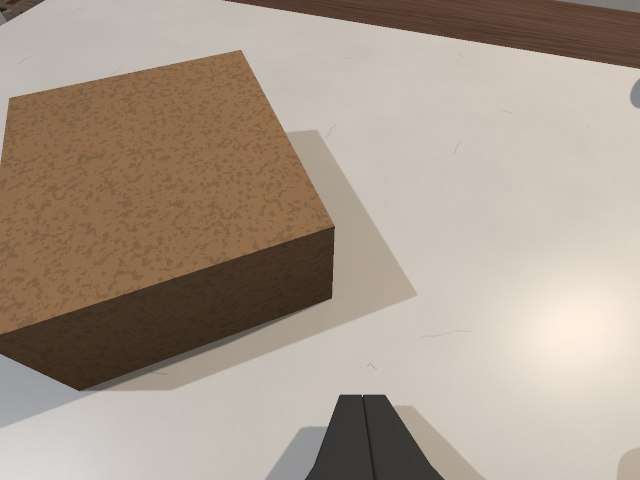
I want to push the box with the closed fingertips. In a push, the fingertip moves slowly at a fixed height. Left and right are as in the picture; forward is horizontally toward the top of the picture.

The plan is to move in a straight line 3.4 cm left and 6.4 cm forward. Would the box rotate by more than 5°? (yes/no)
yes

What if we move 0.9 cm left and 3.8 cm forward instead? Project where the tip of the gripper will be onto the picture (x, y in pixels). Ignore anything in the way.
[324, 286]

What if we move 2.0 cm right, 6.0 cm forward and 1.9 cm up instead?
[418, 193]
